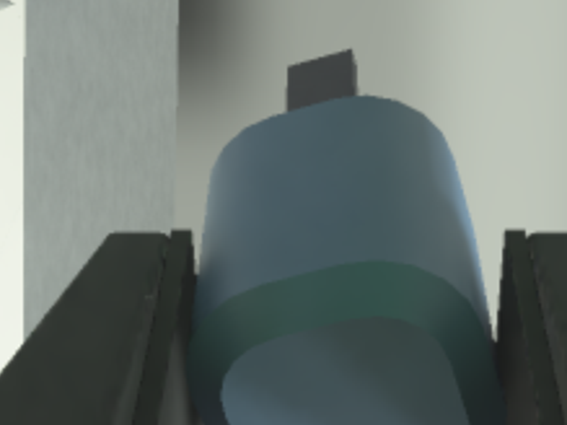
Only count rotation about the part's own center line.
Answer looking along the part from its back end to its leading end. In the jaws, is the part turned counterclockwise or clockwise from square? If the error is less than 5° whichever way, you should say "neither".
Counterclockwise
